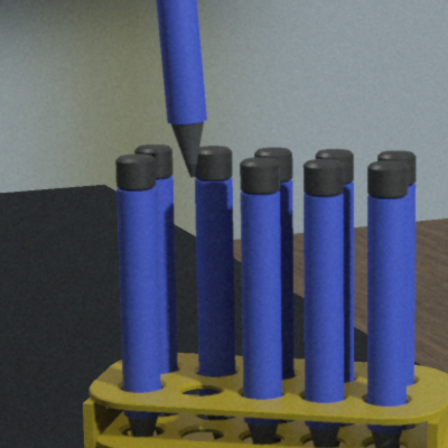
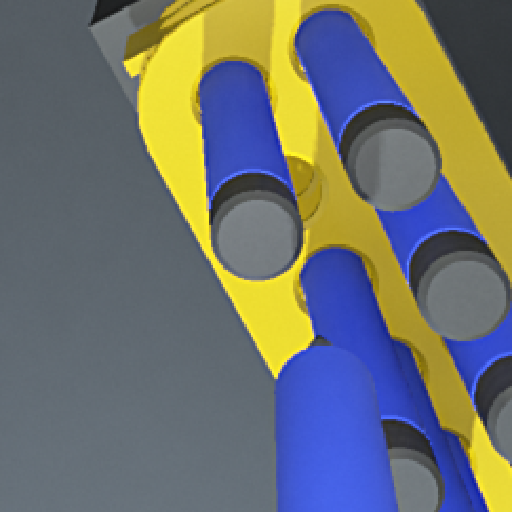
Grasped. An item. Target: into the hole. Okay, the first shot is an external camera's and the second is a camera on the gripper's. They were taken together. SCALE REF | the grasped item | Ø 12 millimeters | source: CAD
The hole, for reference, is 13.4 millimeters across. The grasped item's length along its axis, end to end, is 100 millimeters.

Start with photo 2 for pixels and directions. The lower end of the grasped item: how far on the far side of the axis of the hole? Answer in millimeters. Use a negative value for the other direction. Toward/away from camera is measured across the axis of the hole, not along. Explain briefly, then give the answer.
Photo 2: leading end at [319, 339], hole at [285, 193]
Photo 1: leading end at [192, 176], hole at [201, 388]
Let g be the gap along the axis, d the offset away from photo 2's camera, and s the offset to the right in photo 2
s ≈ -0.4 mm
In photo 2 it looks 19.4 mm out along the axis: 0.31 g + 0.95 d = 19.4
In photo 1 it looks 64.1 mm out along the axis: 0.95 g - 0.15 d + 0.27 s = 64.1
Solving: g = 67.3 mm, d = -1.6 mm
Final answer: -1.6
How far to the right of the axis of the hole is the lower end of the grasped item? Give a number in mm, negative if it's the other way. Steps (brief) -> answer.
Leading end at [319, 339], hole at [285, 193]
Gap along the axis ≈ 67.3 mm
Pushed straight in, it lands at [281, 185]
Its miss has a component of 2.3 px to the left
Scale that way ≈ 5.62 px/mm
Offset = 2.3 / 5.62 = 0.4 mm
Final answer: -0.4
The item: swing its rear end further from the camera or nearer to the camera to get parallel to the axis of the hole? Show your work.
Leading end at [319, 339]
30 mm back along its center line: [330, 441]
If it were straight, that would be at [346, 450]
The difference has a component of 12.3 px nearer to the camera
At about 8.57 px/mm, that's 12.3 / 8.57 = 1.4 mm
Its rear end leans asin(1.4 / 30) = 3° that way, so its leading end points further from the camera
Final answer: Further
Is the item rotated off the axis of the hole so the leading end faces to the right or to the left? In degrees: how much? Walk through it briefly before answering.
Leading end at [319, 339]
30 mm back along its center line: [330, 441]
If it were straight, that would be at [346, 450]
The difference has a component of 13.7 px to the left
At about 9.06 px/mm, that's 13.7 / 9.06 = 1.5 mm
Its rear end leans asin(1.5 / 30) = 3° that way, so its leading end points to the right
Final answer: Right, 3°
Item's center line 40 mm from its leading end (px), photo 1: [180, 46]
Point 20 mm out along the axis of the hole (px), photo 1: [200, 326]
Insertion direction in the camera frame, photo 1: [0.00, 0.98, 0.21]
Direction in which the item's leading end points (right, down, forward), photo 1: [0.07, 0.97, 0.23]
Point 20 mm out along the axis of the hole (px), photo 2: [294, 230]
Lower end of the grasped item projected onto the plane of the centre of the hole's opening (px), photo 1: [196, 388]
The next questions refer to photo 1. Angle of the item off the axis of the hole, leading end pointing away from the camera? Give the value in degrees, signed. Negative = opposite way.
1
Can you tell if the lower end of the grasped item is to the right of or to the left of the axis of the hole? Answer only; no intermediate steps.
Left
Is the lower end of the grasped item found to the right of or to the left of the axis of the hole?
Left
